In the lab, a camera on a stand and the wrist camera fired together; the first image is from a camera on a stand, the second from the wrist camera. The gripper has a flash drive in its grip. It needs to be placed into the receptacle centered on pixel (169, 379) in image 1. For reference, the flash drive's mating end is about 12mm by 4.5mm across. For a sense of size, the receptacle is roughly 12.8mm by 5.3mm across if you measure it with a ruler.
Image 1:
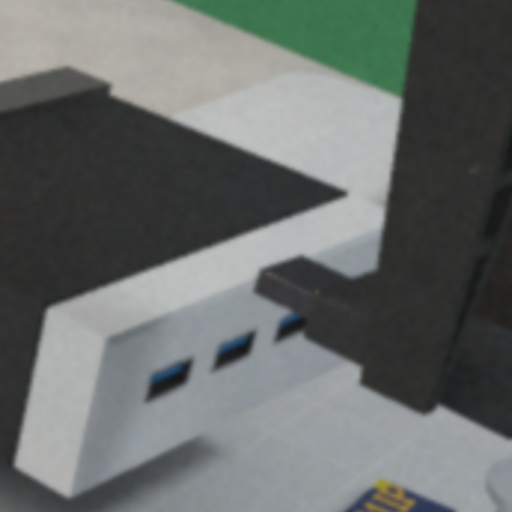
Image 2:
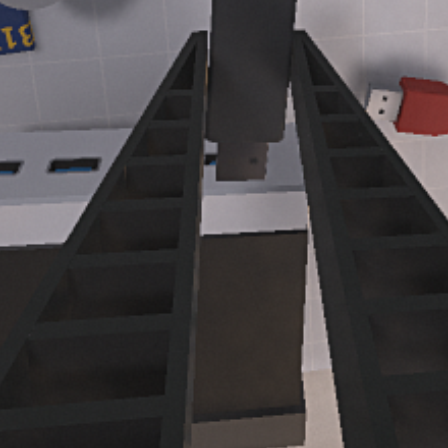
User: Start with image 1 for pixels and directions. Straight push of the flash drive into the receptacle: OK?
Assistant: No. Tilt the flash drive's tail end 3° further from the camera, pivoting on its leading end. Shift the flash drive 23.9 mm toward the bottom of the picture and 15.6 mm further from the camera. Then guide it straight in.
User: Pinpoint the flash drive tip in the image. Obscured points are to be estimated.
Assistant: (276, 273)
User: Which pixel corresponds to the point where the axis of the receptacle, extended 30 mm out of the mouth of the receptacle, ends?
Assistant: (315, 454)
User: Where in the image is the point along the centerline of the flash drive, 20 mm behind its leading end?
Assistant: (381, 323)
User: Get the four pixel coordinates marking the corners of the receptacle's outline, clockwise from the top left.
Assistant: (151, 375), (193, 357), (186, 383), (145, 401)
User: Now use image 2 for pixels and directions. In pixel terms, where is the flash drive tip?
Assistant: (240, 175)
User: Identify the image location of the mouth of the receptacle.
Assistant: (226, 158)
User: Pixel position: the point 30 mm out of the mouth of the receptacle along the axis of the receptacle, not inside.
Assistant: (227, 64)
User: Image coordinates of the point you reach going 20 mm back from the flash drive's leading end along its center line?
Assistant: (246, 102)
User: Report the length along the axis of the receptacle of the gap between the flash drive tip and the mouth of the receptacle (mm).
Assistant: 16.1
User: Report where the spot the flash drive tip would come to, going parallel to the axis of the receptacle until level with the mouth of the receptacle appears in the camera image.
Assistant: (239, 230)
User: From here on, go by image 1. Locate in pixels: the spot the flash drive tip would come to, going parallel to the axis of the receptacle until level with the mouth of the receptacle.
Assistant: (195, 236)
